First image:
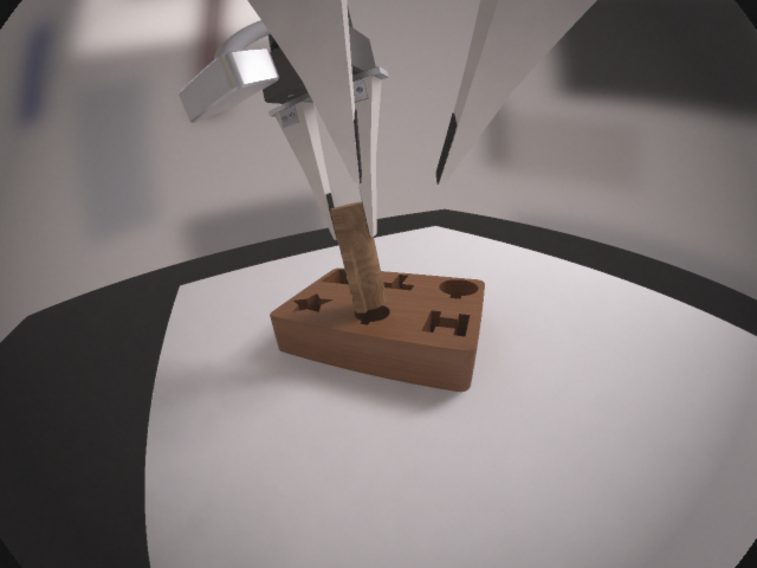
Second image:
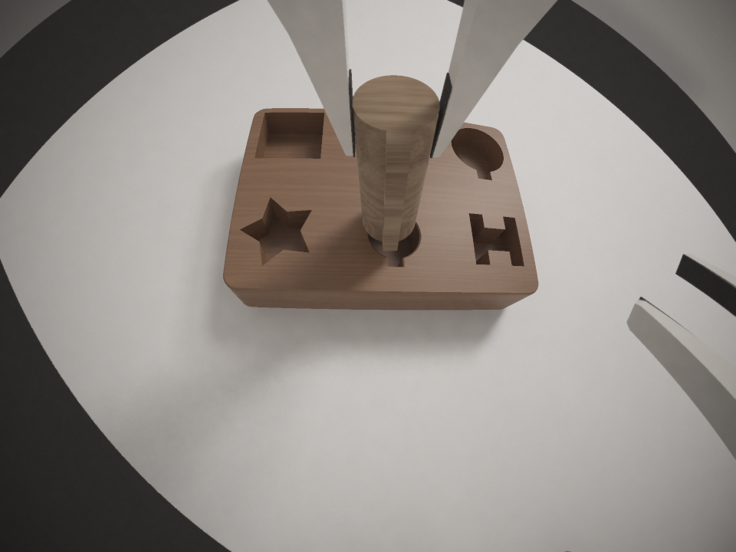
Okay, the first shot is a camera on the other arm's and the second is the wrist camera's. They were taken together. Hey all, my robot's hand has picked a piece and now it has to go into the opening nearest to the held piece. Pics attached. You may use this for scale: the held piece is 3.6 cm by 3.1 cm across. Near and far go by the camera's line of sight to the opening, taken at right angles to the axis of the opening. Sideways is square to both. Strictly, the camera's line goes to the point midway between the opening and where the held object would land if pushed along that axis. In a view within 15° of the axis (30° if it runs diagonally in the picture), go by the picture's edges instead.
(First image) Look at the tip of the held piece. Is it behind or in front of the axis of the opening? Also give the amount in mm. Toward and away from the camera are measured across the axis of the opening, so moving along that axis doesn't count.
Behind, 8 mm
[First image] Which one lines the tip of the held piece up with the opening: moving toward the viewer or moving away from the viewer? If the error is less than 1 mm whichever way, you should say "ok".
Toward
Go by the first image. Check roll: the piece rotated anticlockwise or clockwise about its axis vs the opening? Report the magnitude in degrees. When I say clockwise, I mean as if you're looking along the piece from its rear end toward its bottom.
Clockwise, 1 deg
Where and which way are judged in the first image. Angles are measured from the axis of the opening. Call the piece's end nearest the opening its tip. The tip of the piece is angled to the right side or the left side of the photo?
It is angled to the right side.
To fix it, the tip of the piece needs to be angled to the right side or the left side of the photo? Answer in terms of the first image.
It needs to be angled to the left side.
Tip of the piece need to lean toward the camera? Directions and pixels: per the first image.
No
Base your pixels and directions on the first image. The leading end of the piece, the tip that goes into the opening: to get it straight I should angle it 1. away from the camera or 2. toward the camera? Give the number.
1
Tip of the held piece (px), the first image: [370, 302]
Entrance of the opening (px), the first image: [372, 312]
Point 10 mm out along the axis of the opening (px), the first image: [371, 302]
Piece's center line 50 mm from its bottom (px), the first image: [358, 250]
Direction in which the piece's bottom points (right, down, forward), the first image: [0.20, 0.92, 0.34]
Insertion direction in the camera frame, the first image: [0.06, 0.92, 0.39]
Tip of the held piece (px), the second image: [389, 218]
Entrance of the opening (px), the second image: [394, 233]
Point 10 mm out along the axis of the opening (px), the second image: [397, 225]
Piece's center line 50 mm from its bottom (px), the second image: [392, 167]
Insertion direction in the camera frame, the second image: [-0.12, 0.32, 0.94]
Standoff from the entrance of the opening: 6 mm
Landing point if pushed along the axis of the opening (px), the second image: [387, 223]
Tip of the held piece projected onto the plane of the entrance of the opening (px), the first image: [370, 308]
